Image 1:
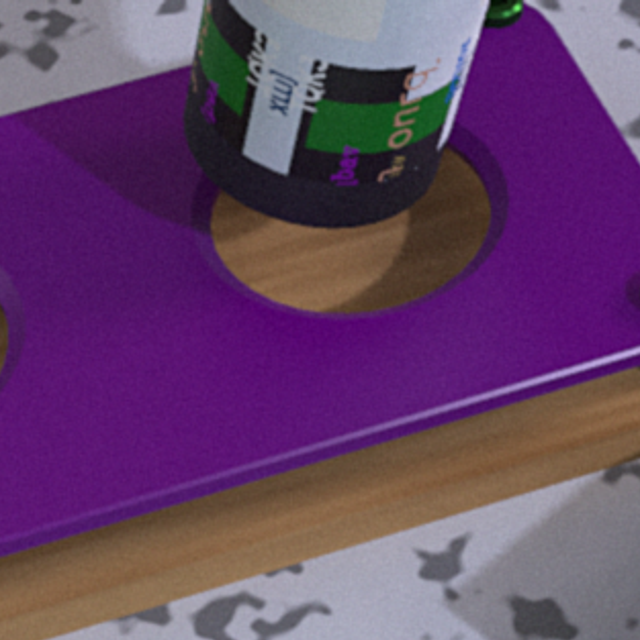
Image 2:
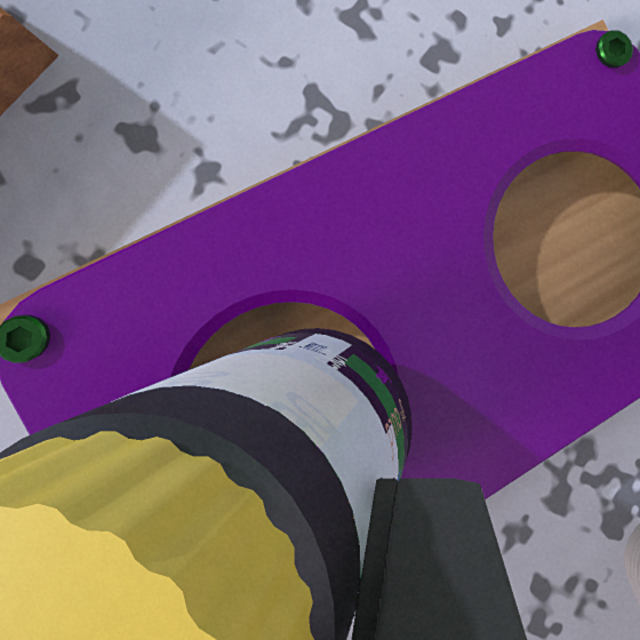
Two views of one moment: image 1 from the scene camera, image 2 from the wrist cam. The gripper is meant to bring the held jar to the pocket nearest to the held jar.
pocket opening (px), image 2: [287, 404]
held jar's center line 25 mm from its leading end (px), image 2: [265, 479]
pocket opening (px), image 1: [349, 204]
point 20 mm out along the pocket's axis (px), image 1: [339, 66]
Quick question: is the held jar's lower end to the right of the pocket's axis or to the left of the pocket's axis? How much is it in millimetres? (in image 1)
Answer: left, 3.9 mm
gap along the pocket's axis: 6.6 mm
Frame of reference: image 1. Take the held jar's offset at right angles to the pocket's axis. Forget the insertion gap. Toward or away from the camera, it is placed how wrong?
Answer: Too far away from the camera
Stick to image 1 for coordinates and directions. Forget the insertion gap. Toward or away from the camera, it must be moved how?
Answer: Toward the camera
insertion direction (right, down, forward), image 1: [0.07, 0.64, 0.76]
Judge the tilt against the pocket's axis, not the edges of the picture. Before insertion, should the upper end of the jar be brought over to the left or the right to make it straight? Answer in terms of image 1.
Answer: left
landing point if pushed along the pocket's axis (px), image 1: [313, 190]
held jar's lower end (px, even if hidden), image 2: [316, 424]
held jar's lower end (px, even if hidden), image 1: [309, 146]
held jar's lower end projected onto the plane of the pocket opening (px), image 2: [315, 414]
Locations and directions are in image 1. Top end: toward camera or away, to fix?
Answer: away
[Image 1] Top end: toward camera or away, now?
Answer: toward
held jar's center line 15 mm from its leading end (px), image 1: [333, 45]
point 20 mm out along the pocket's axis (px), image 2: [282, 436]
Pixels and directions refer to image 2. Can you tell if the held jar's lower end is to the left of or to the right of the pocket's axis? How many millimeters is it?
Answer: right, 4.4 mm
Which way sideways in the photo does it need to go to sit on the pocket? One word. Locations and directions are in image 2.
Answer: left
